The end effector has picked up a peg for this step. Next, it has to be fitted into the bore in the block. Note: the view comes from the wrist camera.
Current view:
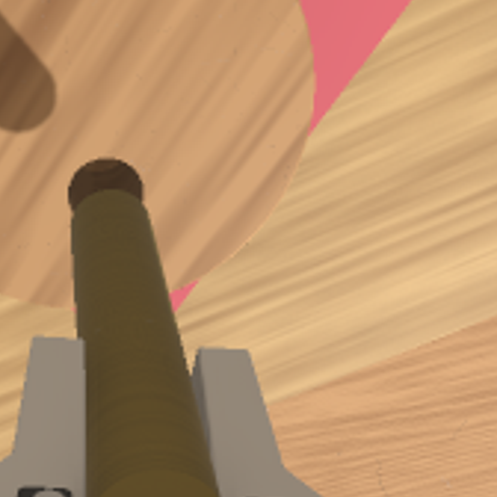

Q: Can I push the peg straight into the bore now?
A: Yes. It's lined up and straight, so push it straight in.
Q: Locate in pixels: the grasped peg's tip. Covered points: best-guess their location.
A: [110, 227]
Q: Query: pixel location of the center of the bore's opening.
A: [105, 194]
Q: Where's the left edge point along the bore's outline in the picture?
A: [68, 200]
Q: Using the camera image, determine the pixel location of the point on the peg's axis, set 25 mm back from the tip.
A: [118, 276]
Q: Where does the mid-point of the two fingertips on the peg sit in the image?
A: [134, 382]
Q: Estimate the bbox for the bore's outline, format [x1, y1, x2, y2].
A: [67, 158, 143, 230]
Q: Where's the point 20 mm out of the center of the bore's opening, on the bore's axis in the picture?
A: [110, 227]
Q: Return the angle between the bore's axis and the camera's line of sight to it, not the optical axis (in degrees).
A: 20
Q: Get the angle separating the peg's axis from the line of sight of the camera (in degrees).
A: 22
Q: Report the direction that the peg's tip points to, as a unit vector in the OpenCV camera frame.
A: [-0.03, -0.45, 0.90]
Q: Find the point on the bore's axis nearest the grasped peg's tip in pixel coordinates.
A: [110, 227]
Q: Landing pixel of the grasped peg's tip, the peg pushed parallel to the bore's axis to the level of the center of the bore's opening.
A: [105, 195]
